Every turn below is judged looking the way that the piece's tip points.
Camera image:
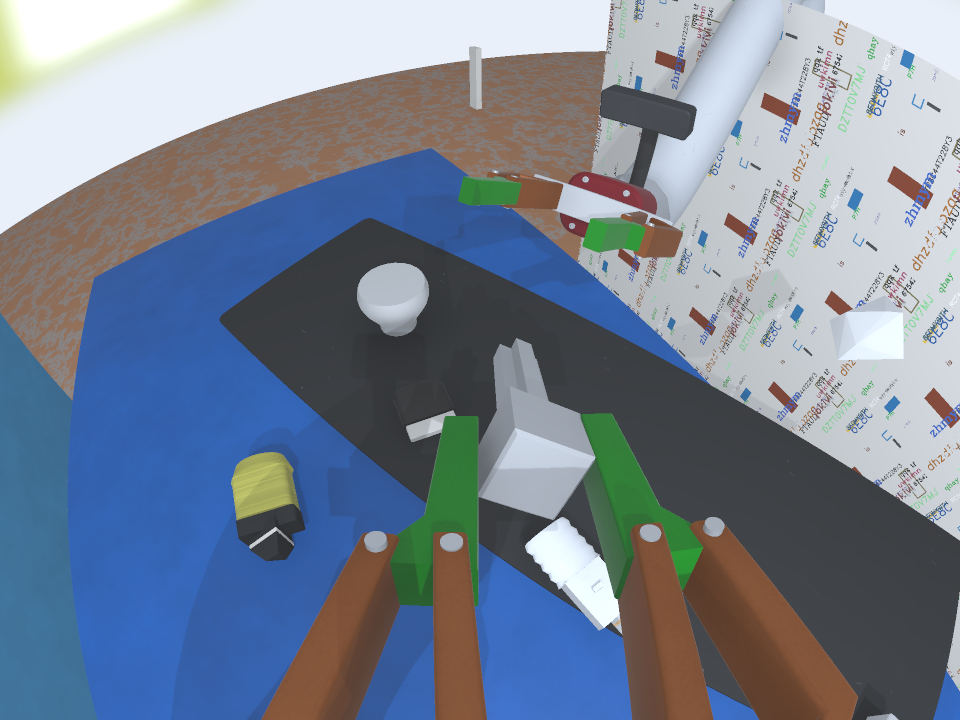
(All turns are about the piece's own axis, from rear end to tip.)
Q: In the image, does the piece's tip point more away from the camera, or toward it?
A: away

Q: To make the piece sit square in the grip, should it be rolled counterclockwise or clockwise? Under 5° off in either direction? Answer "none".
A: counterclockwise
